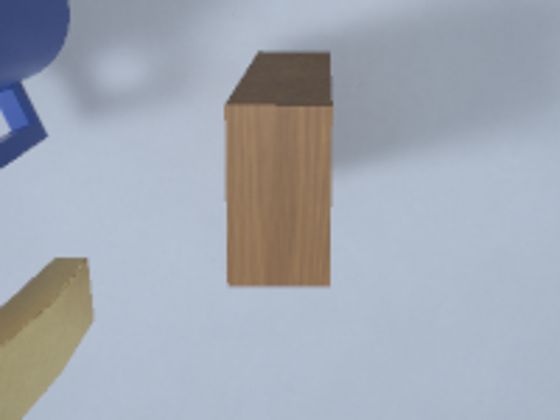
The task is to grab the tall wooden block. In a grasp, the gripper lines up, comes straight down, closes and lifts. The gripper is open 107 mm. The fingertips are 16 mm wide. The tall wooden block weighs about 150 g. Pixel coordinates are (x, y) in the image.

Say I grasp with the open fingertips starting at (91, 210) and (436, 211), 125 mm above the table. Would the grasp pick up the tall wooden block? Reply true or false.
false
